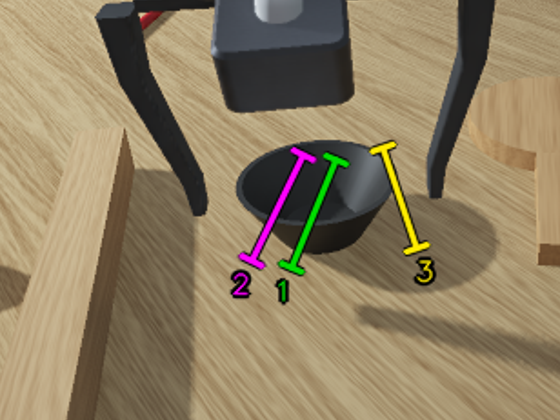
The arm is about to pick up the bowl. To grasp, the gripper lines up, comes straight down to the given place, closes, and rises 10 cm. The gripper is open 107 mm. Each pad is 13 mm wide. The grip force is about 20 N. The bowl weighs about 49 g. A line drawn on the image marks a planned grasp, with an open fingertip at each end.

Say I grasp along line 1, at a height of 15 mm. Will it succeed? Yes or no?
Yes
